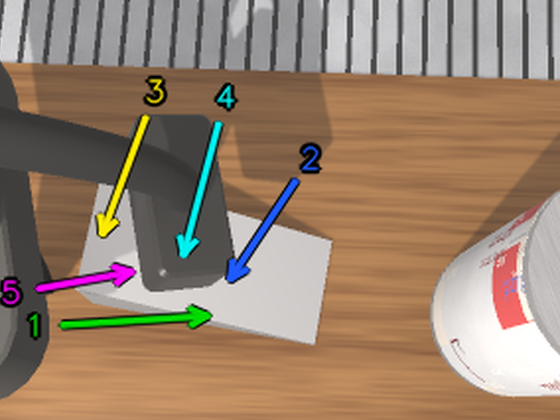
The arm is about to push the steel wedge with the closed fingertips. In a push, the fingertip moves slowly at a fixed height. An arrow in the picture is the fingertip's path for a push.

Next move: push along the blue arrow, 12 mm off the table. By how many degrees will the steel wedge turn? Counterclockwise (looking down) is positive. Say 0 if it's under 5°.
-32
